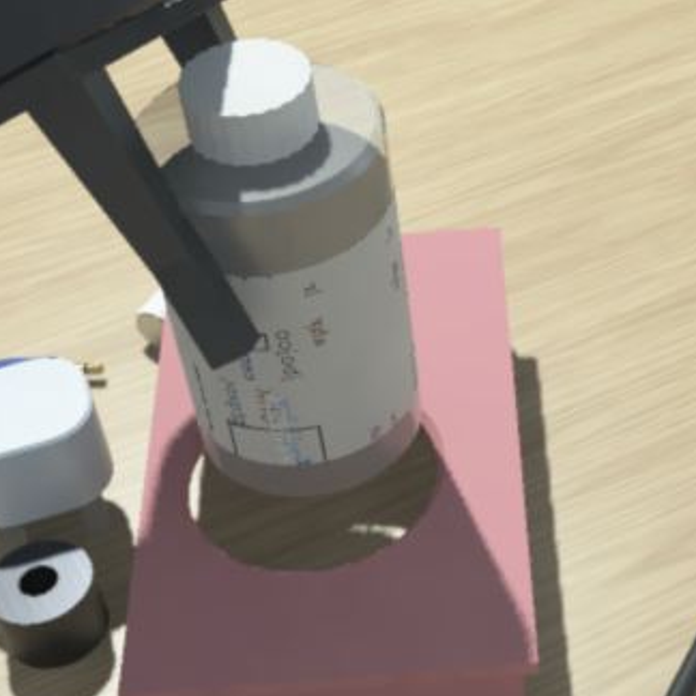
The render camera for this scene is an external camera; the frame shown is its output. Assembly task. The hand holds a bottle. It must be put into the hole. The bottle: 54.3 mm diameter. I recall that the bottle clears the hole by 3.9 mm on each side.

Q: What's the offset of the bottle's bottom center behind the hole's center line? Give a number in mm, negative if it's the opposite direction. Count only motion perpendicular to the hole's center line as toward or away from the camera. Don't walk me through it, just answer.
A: +8.0
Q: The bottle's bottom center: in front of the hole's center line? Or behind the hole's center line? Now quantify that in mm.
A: 8.0 mm behind
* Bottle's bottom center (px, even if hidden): x=313, y=419
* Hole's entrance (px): x=312, y=468
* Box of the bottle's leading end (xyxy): [211, 349, 413, 496]
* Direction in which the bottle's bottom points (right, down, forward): [0.04, 0.67, 0.74]
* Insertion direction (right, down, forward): [0.04, 0.67, 0.74]
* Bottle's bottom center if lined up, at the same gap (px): x=307, y=444
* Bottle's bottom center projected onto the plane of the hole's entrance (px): x=318, y=443
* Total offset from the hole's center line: 8.4 mm
